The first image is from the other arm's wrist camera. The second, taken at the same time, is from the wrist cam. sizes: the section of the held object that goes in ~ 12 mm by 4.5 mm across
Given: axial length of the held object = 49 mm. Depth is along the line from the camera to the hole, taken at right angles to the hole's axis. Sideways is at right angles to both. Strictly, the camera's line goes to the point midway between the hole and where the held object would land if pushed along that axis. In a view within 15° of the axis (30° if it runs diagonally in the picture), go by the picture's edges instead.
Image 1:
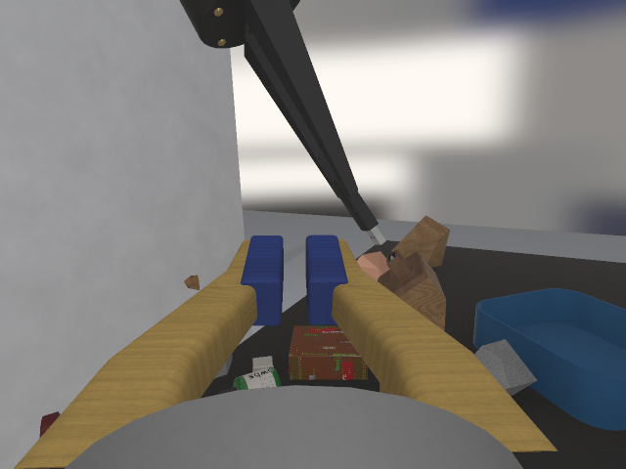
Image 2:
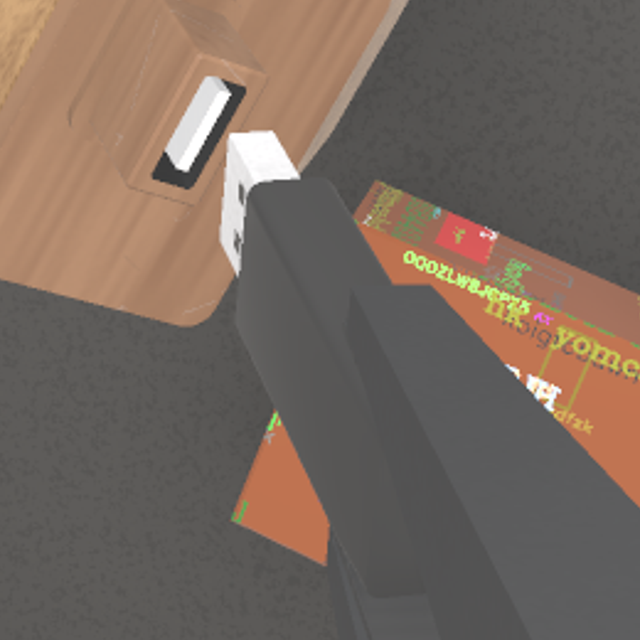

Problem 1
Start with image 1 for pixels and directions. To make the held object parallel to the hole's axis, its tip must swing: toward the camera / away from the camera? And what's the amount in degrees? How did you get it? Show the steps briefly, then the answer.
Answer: If it were straight, the held object would be seen about 79° from end-on
It's seen about 78° from end-on
Its back end leans 79 - 78 = 1° toward the camera, so its tip points away from the camera
So: toward, 1 degree
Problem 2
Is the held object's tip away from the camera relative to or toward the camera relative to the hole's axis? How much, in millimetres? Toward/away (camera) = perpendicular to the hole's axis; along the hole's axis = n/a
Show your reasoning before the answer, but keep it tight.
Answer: Image 1: tip at x=380, y=242, hole at x=391, y=256
Image 2: tip at x=245, y=185, hole at x=198, y=133
Let g be the gap along the axis, d the offset away from image 1's camera, and s the offset to the right in image 1
s ≈ -0.2 mm
In image 1 it looks 11.1 mm out along the axis: 0.97 g + 0.24 d = 11.1
In image 2 it looks 1.1 mm across the axis (right is positive): -0.73 d - 0.68 s = 1.1
Solving: g = 11.8 mm, d = -1.3 mm
So: toward, 1.3 mm
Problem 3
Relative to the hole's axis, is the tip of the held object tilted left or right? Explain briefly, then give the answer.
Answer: Tip at x=380, y=242
30 mm back along its center line: x=354, y=203
If it were straight, that would be at x=350, y=206
The difference has a component of 4.7 px right
At about 1.6 px/mm, that's 4.7 / 1.6 = 2.9 mm
Its back end leans asin(2.9 / 30) = 6° that way, so its tip points left
So: left
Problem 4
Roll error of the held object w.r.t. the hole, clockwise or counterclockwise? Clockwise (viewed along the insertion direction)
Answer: counterclockwise
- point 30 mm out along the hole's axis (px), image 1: x=362, y=220
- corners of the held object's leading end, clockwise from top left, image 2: x=228, y=132, x=273, y=129, x=263, y=237, x=218, y=240
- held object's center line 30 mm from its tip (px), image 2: x=344, y=369
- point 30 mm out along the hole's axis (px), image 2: x=312, y=308
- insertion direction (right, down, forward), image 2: [-0.28, -0.43, 0.86]
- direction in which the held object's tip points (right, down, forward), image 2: [-0.20, -0.39, 0.90]
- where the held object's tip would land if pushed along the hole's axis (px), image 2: x=204, y=122
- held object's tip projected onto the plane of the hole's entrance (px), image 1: x=391, y=257
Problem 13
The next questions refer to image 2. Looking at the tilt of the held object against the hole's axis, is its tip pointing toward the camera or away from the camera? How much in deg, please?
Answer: away, 5 degrees
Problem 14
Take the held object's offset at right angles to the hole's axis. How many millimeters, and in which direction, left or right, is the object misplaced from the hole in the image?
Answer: 1.1 mm, right
